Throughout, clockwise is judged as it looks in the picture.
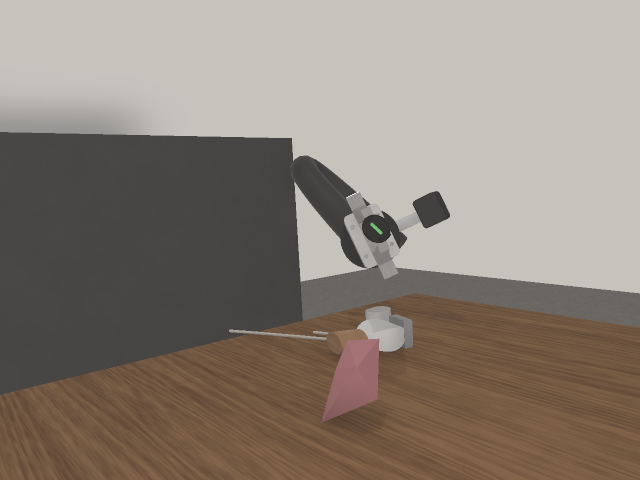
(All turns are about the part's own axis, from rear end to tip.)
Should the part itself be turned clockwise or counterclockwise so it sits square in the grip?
clockwise
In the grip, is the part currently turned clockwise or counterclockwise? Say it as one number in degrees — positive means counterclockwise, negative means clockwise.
20
